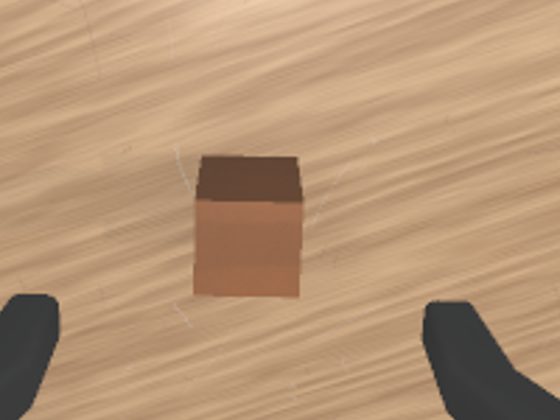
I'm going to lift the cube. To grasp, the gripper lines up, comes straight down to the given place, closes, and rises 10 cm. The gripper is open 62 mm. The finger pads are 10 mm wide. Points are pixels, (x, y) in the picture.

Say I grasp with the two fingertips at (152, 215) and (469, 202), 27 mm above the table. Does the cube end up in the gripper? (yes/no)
no
